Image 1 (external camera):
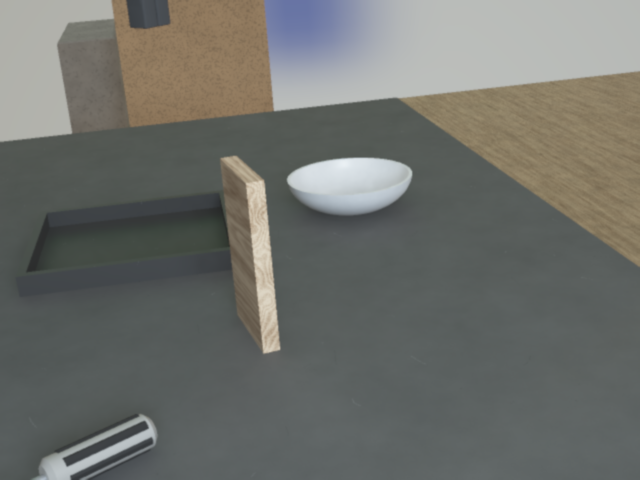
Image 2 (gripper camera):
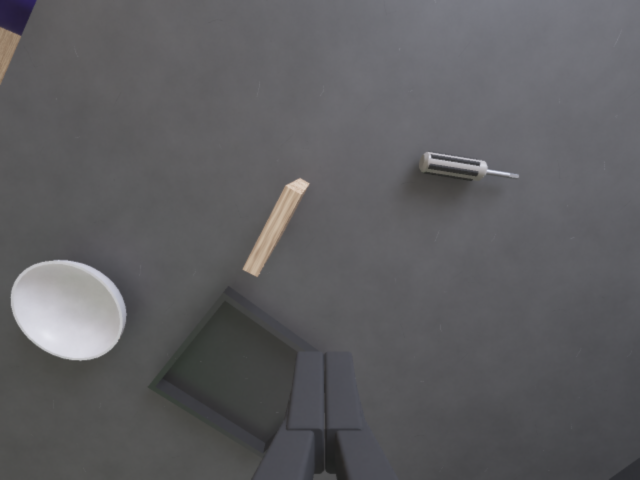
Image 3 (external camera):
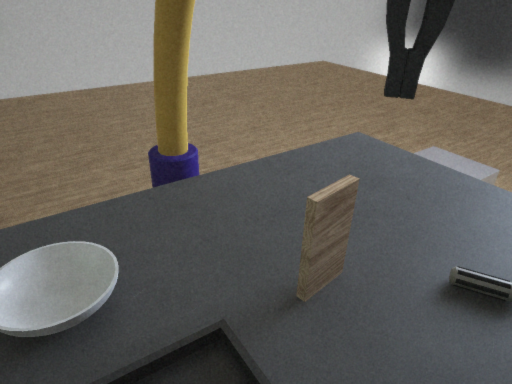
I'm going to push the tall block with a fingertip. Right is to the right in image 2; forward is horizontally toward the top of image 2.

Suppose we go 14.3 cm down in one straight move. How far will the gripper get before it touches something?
All the way
